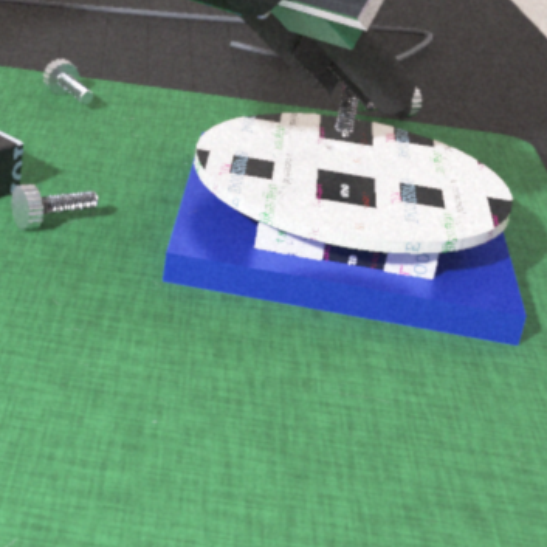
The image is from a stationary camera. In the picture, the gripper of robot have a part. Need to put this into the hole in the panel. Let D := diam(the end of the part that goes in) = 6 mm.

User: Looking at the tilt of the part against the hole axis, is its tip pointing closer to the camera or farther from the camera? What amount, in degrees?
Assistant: Closer, 4 degrees
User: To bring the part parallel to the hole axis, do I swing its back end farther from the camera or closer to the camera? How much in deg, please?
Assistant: Closer, 4 degrees
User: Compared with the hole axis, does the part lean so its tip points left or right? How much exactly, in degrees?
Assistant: Right, 1 degree
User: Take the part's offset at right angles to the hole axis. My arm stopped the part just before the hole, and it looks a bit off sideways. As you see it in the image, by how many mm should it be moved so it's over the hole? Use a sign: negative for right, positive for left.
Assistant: +1 mm
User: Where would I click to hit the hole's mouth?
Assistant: (337, 147)
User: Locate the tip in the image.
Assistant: (343, 129)
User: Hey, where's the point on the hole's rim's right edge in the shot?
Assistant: (347, 149)
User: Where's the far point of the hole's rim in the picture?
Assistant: (337, 144)
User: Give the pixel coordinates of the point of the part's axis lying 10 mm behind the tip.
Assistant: (349, 101)
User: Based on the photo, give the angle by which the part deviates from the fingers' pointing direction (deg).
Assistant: 57 degrees
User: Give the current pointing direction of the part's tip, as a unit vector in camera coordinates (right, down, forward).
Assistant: [-0.10, 0.94, 0.33]
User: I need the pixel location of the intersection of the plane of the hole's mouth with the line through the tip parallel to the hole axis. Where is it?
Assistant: (340, 148)
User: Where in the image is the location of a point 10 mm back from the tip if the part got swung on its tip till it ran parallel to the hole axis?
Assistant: (349, 102)
